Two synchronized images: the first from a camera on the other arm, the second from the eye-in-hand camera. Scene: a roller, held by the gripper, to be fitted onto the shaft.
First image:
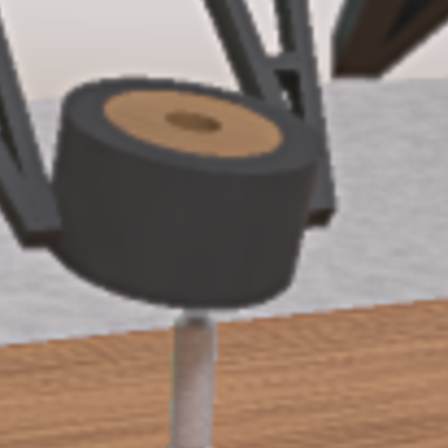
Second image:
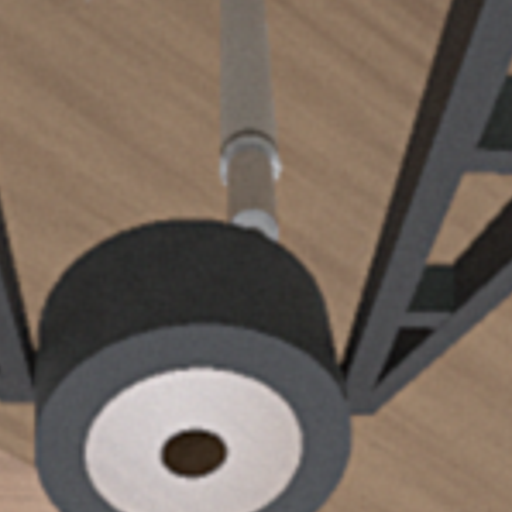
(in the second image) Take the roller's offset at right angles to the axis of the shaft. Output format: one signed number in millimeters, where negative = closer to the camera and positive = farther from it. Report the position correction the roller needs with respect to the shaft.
-8.0
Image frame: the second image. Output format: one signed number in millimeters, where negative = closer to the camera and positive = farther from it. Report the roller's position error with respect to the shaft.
8.0
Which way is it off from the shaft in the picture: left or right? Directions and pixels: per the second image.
Left
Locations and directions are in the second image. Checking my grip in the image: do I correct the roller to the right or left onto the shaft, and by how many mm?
Right, 9.1 mm
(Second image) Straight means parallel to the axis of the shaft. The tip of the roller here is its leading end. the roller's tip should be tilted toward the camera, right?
no
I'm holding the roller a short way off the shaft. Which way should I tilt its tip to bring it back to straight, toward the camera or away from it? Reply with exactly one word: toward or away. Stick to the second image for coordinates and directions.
away
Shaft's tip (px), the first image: (196, 312)
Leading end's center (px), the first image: (167, 255)
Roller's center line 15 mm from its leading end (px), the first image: (185, 161)
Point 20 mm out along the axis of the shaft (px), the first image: (202, 189)
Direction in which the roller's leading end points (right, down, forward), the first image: [-0.15, 0.89, 0.43]
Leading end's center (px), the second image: (183, 341)
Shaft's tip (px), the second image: (252, 240)
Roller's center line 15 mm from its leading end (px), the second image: (190, 419)
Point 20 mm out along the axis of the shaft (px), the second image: (256, 313)
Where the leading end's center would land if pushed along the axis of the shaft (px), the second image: (185, 295)
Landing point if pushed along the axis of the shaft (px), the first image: (164, 334)
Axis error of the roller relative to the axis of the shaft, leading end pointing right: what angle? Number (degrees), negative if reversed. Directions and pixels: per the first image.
-8
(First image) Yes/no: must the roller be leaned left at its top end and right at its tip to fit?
yes
